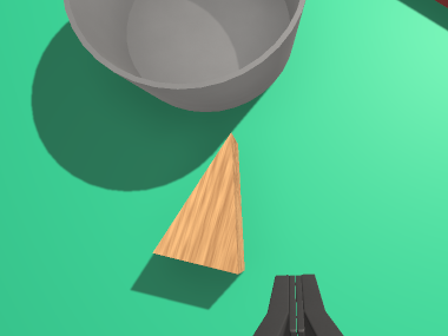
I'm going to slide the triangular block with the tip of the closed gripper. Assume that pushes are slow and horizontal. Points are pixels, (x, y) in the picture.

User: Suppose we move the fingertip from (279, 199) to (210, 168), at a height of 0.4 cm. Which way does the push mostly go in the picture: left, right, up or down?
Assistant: left

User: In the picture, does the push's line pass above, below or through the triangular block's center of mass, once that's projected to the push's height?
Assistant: Above it

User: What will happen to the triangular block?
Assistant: It slides, and turns counterclockwise by about 40° (seen from above).
